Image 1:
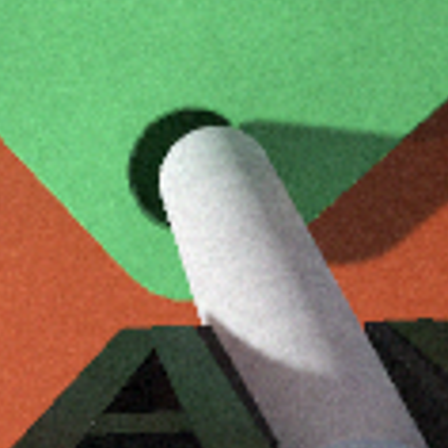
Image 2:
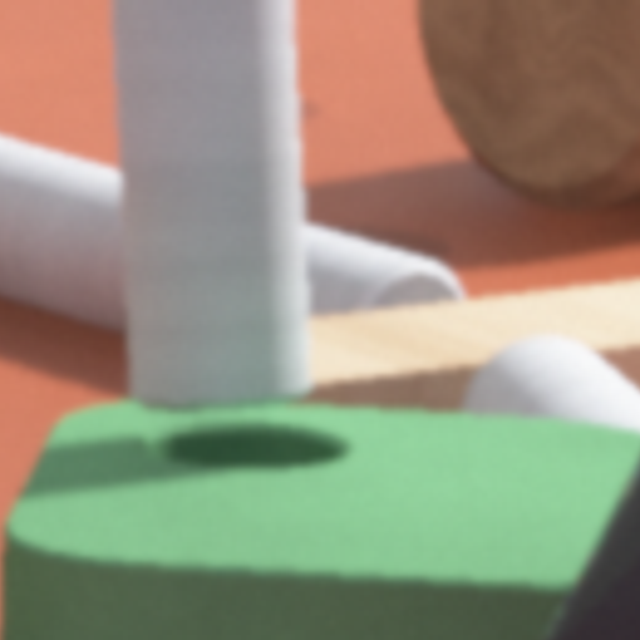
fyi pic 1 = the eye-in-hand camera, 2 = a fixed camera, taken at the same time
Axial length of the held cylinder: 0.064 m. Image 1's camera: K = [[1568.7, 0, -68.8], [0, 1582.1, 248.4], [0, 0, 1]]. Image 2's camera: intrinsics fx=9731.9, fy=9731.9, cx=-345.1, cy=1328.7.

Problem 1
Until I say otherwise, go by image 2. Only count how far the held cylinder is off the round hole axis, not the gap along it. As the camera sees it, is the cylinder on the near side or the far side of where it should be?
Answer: the near side
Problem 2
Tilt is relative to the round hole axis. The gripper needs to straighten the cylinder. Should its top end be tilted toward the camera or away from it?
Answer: toward
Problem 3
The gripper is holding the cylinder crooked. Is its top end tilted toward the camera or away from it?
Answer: away
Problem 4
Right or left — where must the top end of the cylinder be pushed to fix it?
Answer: It must be pushed to the right.
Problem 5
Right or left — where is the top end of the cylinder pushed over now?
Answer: It is pushed over to the left.
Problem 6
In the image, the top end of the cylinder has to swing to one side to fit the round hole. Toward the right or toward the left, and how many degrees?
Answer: Toward the right, 5°
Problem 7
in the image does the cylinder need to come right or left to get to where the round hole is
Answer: right
